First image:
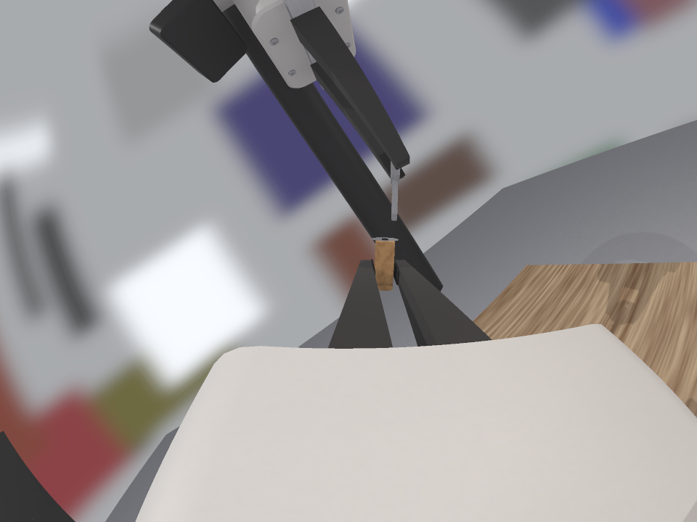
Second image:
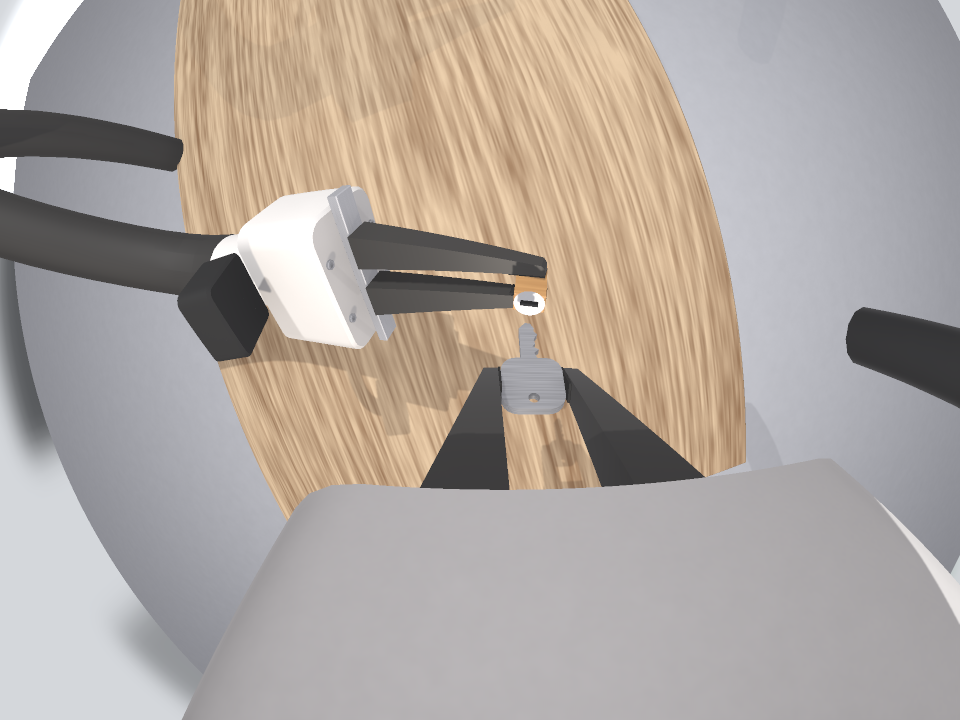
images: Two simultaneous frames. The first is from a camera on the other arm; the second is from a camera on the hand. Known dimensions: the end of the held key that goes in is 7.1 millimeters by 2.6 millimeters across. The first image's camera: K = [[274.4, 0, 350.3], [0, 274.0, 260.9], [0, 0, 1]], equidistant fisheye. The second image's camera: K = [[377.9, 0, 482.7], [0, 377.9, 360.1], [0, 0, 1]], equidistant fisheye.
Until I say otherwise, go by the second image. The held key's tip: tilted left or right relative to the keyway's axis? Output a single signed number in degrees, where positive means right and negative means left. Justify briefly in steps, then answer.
Tip at (526, 325)
30 mm back along its center line: (532, 384)
If it were straight, that would be at (520, 383)
The difference has a component of 11.5 px right
At about 2.82 px/mm, that's 11.5 / 2.82 = 4.1 mm
Its rear end leans asin(4.1 / 30) = 8° that way, so its tip points left
Final answer: -8

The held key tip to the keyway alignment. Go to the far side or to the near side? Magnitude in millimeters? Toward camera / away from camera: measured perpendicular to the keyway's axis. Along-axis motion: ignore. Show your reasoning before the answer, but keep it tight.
The second image: tip at (526, 325), keyway at (529, 303)
The first image: tip at (394, 220), keyway at (385, 239)
Let g be the gap along the axis, d the offset away from the second image's camera, and s the offset to the right in the second image
s ≈ -0.1 mm
In the second image it looks 9.0 mm out along the axis: 0.65 g + 0.76 d = 9.0
In the first image it looks 9.1 mm out along the axis: 0.99 g + 0.13 s = 9.1
Solving: g = 9.2 mm, d = 4.0 mm
Final answer: near side, 4.0 mm

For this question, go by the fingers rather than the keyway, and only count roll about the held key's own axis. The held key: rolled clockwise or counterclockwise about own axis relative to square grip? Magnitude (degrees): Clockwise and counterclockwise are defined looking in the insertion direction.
0 degrees

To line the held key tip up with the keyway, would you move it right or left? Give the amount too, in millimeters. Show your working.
Tip at (526, 325), keyway at (529, 303)
Gap along the axis ≈ 9.2 mm
Pushed straight in, it lands at (528, 310)
Its miss has a component of 0.3 px left
Scale that way ≈ 2.38 px/mm
Offset = 0.3 / 2.38 = 0.1 mm
Final answer: right, 0.1 mm
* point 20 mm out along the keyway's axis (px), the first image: (386, 197)
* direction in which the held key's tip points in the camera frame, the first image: [-0.03, 1.00, 0.08]
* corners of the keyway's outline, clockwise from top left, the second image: (520, 299), (538, 301), (537, 307), (519, 305)
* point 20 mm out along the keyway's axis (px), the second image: (525, 337)
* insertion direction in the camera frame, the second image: [0.15, -0.75, 0.65]
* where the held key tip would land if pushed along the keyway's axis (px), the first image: (393, 239)
